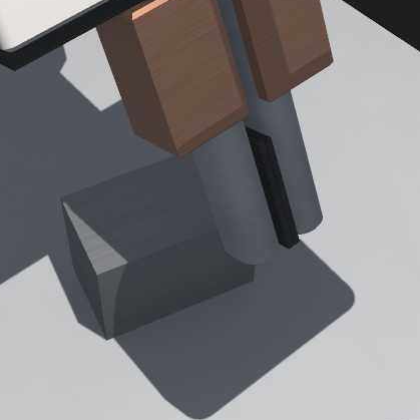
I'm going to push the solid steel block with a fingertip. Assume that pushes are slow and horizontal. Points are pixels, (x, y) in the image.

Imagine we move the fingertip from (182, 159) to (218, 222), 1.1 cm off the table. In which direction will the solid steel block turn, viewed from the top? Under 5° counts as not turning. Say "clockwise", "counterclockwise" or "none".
clockwise
